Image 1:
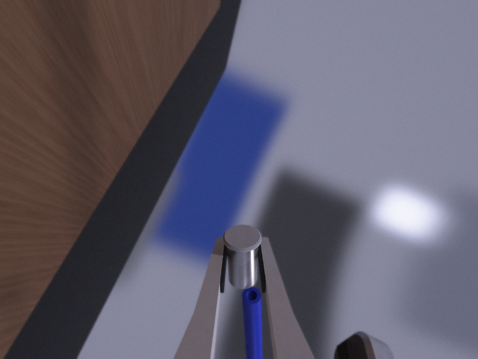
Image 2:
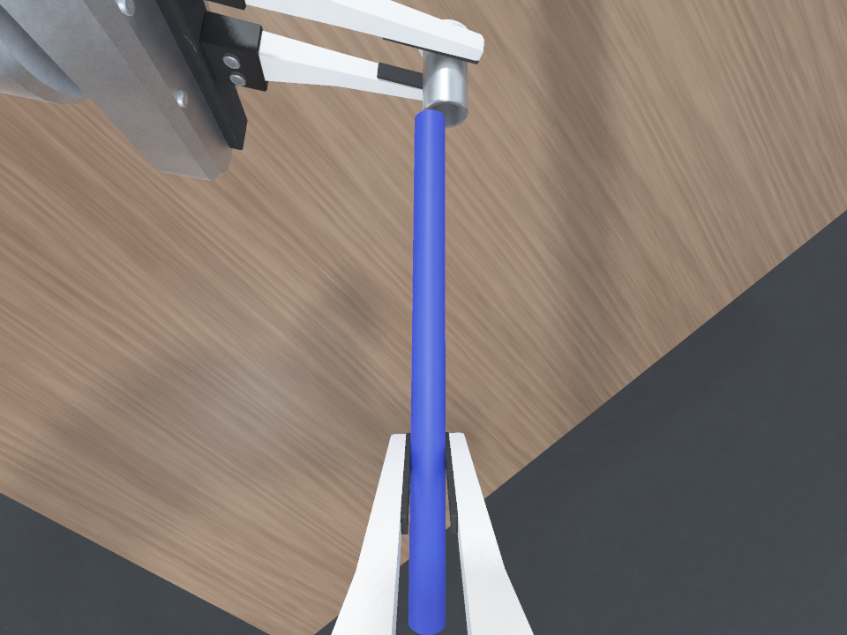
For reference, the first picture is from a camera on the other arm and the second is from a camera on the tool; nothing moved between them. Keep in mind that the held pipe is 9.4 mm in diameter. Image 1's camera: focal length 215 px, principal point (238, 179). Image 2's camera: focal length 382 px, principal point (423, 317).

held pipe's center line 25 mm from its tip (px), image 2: (429, 196)
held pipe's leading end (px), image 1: (251, 295)
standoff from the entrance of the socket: 5 mm
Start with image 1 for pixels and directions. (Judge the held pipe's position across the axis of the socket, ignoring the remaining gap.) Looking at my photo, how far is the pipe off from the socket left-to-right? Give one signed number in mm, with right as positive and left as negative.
+4 mm
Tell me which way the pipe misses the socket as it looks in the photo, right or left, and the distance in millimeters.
Right, 4 millimeters
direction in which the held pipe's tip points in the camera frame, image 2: [0.01, -0.99, 0.15]
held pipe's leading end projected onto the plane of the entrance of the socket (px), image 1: (251, 287)
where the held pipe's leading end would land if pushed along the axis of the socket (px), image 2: (429, 104)
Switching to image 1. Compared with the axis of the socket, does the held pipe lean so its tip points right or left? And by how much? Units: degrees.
2.1 degrees left
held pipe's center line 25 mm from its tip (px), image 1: (252, 327)
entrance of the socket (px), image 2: (445, 115)
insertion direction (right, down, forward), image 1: [-0.02, -0.91, -0.42]
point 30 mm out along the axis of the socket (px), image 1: (243, 315)
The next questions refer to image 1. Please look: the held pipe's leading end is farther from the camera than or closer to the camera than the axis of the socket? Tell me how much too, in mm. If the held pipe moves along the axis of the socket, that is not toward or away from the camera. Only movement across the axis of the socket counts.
6 mm closer
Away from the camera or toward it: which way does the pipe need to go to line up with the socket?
away
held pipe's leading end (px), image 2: (429, 120)
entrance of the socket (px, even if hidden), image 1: (242, 277)
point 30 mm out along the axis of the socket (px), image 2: (445, 204)
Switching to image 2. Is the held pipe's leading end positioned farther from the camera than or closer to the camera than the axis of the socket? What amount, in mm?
6 mm closer
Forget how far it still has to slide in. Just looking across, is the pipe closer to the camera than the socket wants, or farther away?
closer
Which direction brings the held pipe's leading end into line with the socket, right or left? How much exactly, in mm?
5 mm right
